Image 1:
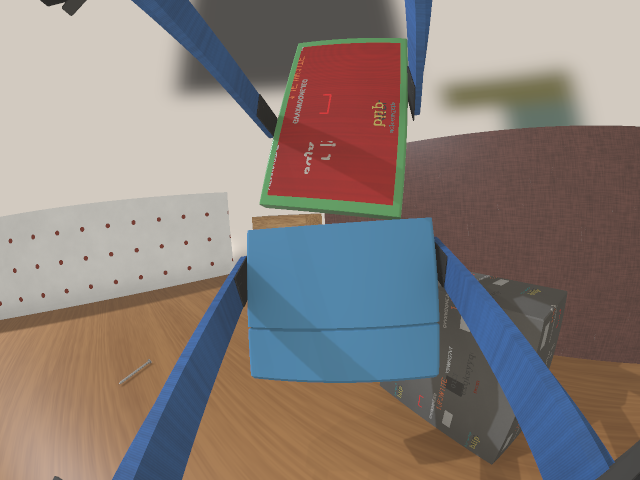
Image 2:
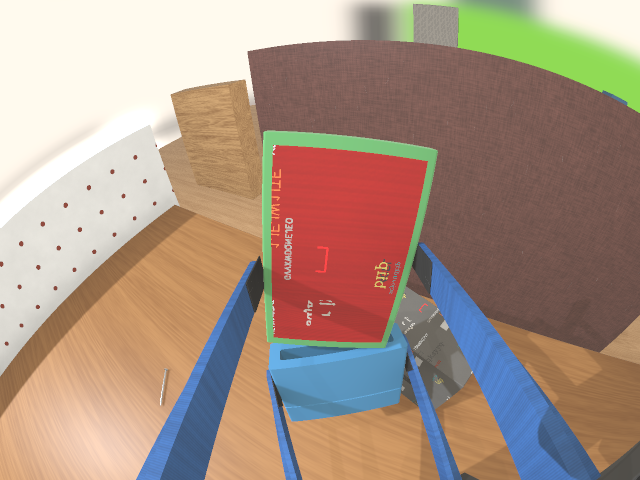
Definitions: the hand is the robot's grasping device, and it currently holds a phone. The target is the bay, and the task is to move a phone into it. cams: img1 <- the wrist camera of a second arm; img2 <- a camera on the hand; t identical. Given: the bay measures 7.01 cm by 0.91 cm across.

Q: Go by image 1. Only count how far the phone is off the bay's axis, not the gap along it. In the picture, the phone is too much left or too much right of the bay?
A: Too much left
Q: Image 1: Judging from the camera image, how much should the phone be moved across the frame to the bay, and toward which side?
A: 5 mm toward the right
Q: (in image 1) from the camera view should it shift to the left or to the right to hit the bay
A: to the right
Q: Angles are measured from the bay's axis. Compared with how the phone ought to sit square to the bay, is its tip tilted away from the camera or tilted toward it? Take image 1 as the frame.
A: Away from the camera
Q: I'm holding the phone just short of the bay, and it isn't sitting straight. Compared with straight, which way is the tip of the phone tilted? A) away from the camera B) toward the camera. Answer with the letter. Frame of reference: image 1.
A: A
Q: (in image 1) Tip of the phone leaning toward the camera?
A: No
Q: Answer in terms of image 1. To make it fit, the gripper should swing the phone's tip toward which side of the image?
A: Right
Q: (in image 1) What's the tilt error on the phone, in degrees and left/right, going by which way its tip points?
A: 11° left
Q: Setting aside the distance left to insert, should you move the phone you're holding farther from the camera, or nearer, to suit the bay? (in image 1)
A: Farther
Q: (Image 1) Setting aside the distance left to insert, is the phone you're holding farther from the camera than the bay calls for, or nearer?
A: Nearer
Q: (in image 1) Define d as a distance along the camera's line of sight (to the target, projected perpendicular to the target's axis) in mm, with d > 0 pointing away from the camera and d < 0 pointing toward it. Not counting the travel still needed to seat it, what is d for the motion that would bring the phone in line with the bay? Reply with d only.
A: 2
